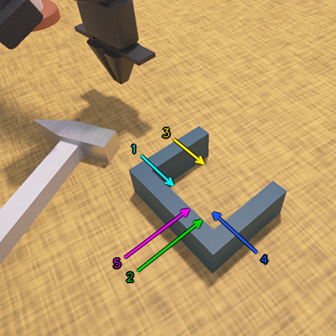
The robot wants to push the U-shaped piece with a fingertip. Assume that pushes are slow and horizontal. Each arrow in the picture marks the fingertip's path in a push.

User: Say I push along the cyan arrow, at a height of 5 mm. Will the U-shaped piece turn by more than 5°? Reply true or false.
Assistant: false
